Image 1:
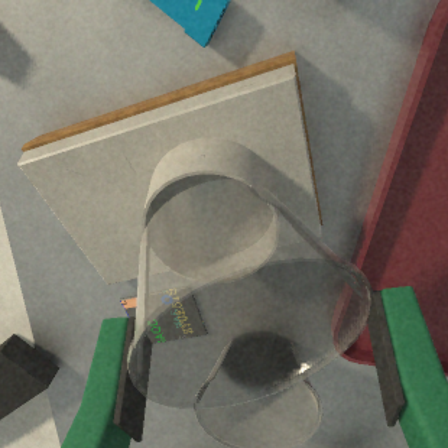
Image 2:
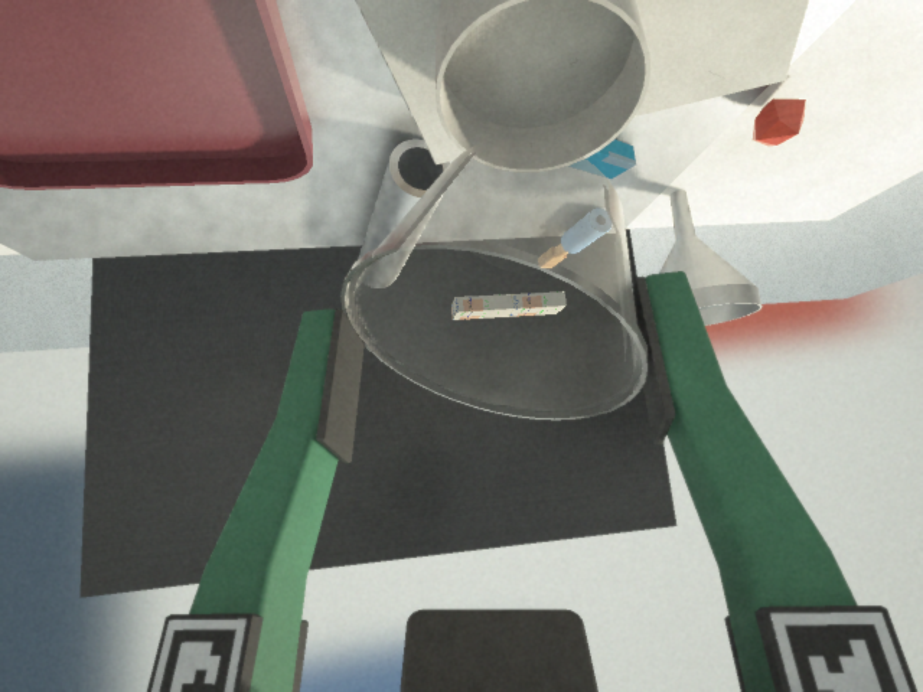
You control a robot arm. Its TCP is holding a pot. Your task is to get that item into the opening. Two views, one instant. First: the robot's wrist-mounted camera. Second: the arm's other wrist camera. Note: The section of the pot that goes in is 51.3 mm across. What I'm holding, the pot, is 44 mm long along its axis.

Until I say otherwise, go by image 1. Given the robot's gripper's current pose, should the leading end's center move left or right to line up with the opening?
left

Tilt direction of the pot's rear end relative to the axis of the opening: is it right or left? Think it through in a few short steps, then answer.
Leading end at (215, 244)
30 mm back along its center line: (241, 312)
If it were straight, that would be at (211, 310)
The difference has a component of 30.5 px right
At about 3.29 px/mm, that's 30.5 / 3.29 = 9.3 mm
Its rear end leans asin(9.3 / 30) = 18° that way, so its leading end points left
=> right

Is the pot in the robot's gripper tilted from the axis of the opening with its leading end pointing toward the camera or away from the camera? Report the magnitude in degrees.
toward, 4°

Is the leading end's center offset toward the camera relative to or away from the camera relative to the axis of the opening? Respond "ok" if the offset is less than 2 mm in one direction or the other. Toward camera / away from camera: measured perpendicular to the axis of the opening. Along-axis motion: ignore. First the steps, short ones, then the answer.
Image 1: leading end at (215, 244), opening at (210, 234)
Image 2: leading end at (527, 217), opening at (540, 98)
Let g be the gap along the axis, d the offset away from image 1's camera, and s the offset to the right in image 1
s ≈ 2.0 mm
In image 1 it looks 3.3 mm out along the axis: 0.62 g + 0.78 d - 0.01 s = 3.3
In image 2 it looks 28.9 mm out along the axis: 0.66 g - 0.71 d - 0.24 s = 28.9
Solving: g = 26.5 mm, d = -16.8 mm
=> toward

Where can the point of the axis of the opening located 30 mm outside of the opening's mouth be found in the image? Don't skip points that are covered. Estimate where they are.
(206, 286)

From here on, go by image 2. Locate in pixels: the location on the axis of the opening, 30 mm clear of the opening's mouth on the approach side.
(550, 186)

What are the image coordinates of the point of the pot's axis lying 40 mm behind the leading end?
(490, 337)

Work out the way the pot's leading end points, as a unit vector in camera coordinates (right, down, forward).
[0.28, -0.84, 0.47]

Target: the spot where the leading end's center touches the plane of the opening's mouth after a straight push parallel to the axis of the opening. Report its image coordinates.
(521, 144)

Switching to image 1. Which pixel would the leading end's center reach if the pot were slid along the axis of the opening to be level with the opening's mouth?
(218, 199)
